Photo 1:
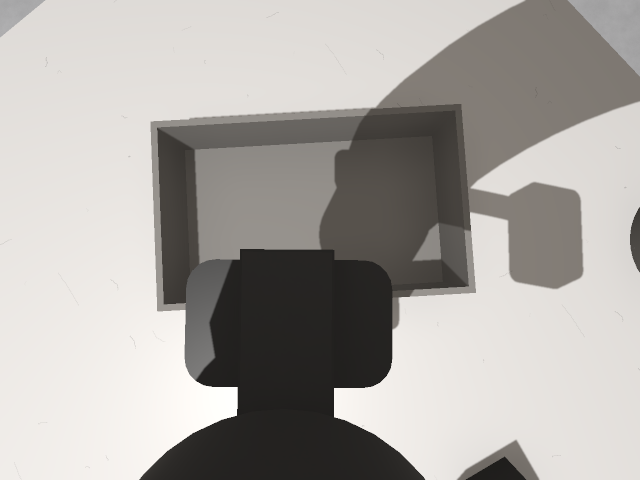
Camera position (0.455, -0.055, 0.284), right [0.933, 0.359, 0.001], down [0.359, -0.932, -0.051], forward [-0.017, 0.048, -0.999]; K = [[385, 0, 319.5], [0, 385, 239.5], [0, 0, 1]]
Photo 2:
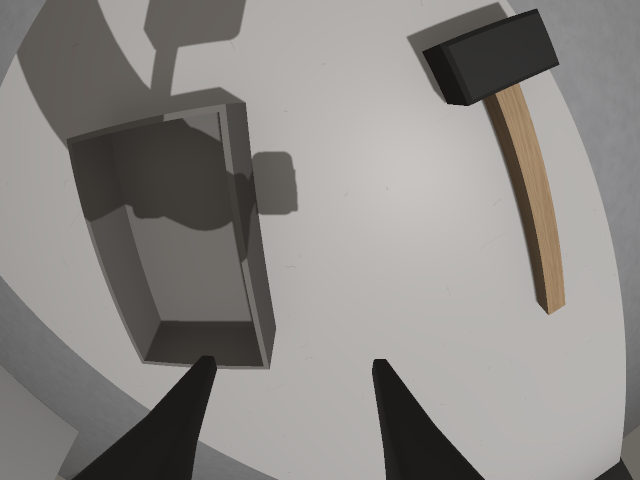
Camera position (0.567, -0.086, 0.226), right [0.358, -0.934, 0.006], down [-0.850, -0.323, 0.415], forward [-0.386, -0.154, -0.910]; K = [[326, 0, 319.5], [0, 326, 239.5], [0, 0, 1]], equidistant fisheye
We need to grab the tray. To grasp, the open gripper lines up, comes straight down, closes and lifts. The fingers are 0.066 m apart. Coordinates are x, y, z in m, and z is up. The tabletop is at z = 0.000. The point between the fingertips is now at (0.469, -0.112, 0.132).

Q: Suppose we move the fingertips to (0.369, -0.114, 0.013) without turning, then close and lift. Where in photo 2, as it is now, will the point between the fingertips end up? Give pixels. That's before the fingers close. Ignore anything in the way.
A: (267, 340)

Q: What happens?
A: A finger hits the tray on the way in.

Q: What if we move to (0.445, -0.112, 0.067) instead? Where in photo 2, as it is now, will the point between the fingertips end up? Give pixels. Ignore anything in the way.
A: (286, 314)

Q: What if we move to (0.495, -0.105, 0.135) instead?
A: (296, 321)

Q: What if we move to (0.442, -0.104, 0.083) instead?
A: (269, 330)

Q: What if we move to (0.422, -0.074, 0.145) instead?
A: (184, 419)
